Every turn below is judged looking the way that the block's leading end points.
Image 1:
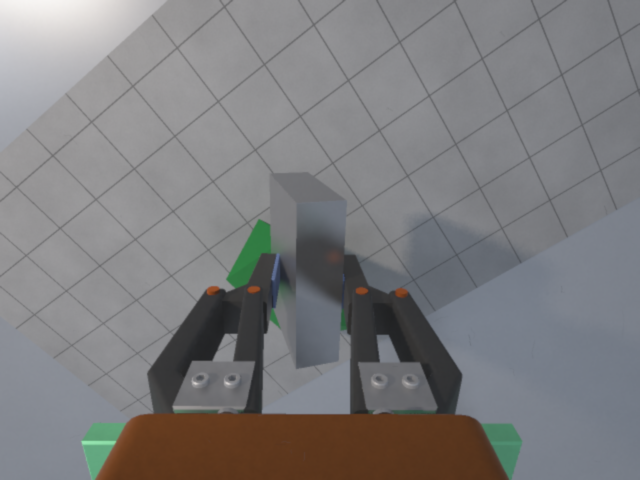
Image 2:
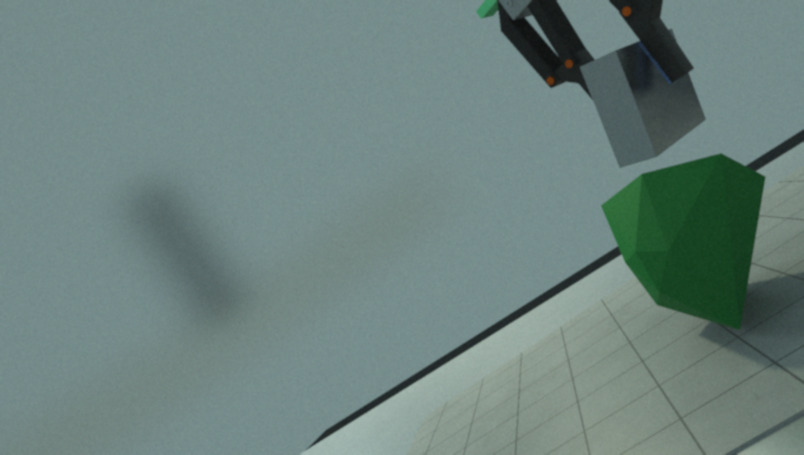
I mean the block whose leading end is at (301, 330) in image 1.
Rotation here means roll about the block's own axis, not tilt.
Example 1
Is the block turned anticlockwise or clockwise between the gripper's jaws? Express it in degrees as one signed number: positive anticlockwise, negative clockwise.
16
